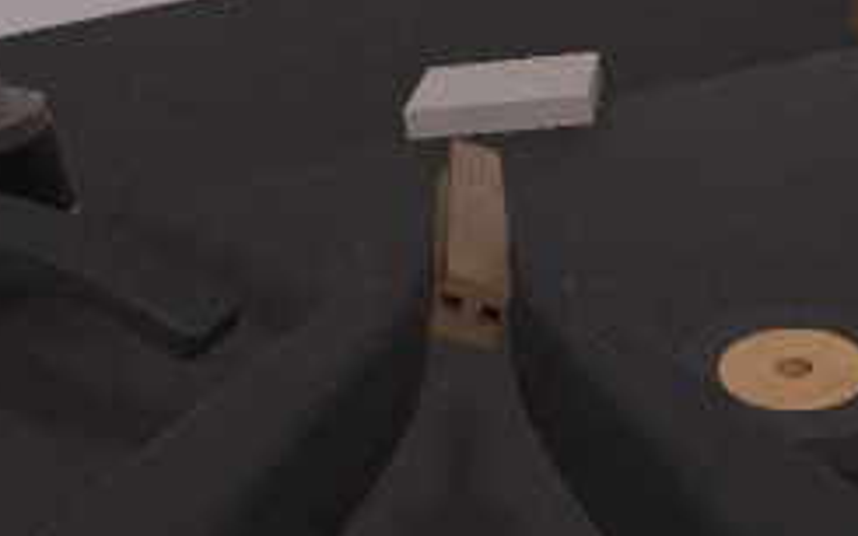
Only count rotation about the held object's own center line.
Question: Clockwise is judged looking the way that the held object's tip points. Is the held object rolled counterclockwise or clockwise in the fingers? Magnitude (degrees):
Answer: clockwise, 18°

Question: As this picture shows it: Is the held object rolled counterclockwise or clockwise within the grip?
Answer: clockwise

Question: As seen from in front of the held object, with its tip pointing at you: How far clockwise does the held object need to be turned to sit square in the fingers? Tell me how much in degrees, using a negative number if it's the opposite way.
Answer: 18

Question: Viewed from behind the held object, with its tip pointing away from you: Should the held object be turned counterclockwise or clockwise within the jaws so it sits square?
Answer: counterclockwise
